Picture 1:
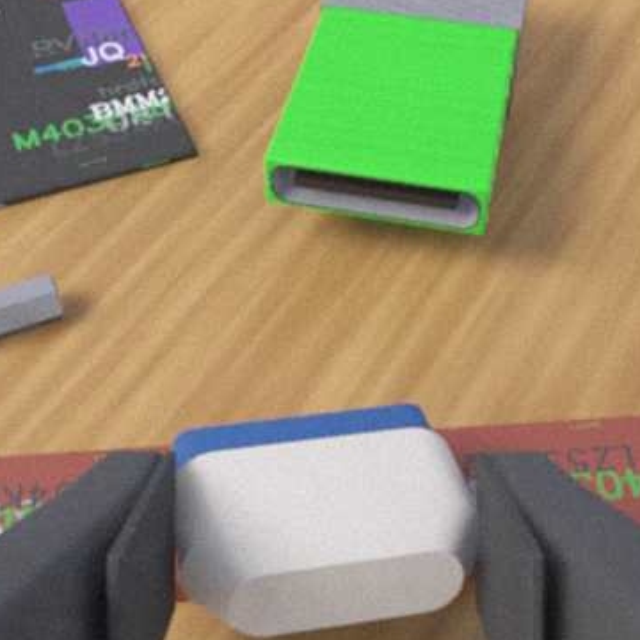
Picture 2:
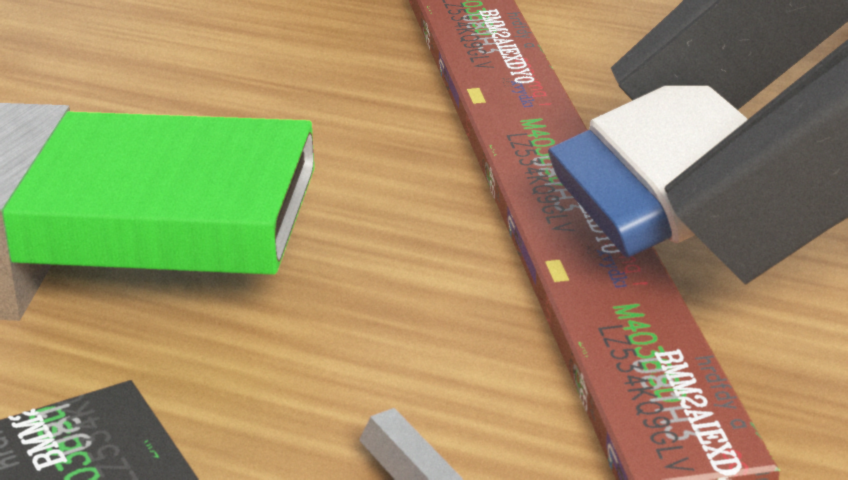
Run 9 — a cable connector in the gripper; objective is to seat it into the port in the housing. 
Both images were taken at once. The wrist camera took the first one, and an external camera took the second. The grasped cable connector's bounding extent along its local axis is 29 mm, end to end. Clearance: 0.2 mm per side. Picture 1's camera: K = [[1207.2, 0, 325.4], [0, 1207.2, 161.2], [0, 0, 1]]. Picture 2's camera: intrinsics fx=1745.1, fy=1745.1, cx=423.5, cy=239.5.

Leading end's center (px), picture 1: [300, 437]
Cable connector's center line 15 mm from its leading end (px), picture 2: [665, 164]

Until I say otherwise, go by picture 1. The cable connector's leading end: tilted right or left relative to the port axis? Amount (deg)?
20 degrees left

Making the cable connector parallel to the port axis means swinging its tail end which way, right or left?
Left
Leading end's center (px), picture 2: [585, 201]
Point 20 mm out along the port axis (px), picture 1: [349, 285]
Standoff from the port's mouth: 0.0495 m
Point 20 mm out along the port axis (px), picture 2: [411, 199]
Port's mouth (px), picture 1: [373, 197]

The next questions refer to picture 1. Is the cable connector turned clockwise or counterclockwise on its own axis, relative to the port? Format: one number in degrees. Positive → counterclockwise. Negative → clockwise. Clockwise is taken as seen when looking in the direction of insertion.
0
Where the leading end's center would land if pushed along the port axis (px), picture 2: [294, 189]
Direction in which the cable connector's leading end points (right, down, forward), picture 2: [-0.90, 0.42, -0.09]

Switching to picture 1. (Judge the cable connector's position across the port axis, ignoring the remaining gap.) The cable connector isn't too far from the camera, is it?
No, it isn't.

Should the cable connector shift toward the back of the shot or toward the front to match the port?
Toward the back
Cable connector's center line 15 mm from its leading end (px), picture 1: [322, 511]

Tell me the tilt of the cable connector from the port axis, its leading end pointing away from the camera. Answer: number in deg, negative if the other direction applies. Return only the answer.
23

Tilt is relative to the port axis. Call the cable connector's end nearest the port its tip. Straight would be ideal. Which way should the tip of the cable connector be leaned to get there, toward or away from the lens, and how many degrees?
Toward the lens, 23°
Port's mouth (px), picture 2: [295, 194]
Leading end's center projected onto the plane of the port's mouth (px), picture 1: [370, 191]
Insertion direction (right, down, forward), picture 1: [0.22, -0.64, 0.74]

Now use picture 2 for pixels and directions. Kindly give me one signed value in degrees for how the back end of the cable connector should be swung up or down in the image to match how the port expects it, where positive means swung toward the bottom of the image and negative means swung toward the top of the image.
+27°

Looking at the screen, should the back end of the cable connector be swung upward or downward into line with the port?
downward

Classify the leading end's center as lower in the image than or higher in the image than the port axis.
Higher
